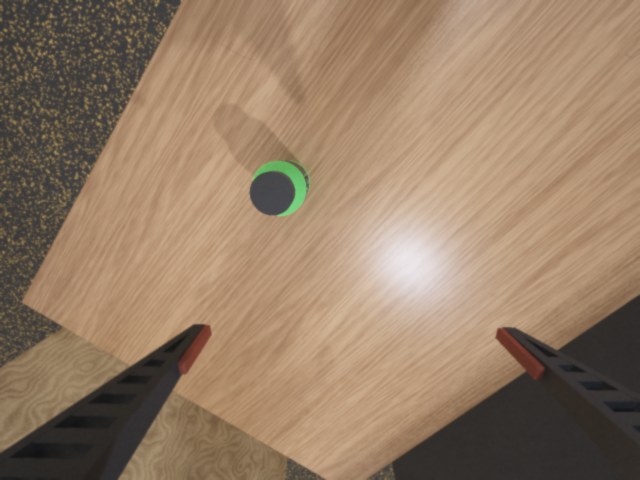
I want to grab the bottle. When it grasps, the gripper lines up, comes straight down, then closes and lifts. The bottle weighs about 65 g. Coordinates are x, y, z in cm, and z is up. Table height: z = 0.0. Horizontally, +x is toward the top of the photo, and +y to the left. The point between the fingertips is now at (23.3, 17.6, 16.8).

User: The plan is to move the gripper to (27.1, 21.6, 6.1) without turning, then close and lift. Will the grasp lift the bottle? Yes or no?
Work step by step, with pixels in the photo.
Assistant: Open fingertips: (213, 189) and (354, 189)
Their height above the table: 6.1 cm
Way in: clear.
The fingers overlap it by 2.4 cm from their tips.
Width at the pads: 3.7 cm
Once gripped, the pads press on it about 30° from head-on.
Weight: about 65 g
Center of mass: (283, 186), 0.2 cm horizontally from the middle of where it's gripped
The pads can hold that.
Answer: Yes

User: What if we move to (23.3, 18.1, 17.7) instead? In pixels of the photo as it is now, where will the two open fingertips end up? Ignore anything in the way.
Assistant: (186, 345) and (497, 349)

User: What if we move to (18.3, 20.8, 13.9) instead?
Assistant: (189, 369) and (378, 372)

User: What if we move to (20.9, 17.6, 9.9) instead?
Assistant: (262, 291) and (418, 292)

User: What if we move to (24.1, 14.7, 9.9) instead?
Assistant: (304, 246) and (471, 246)

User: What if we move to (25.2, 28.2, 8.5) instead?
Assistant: (104, 222) and (257, 222)

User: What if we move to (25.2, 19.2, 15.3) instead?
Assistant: (182, 263) and (440, 264)

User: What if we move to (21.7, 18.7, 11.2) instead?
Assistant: (238, 290) and (409, 291)
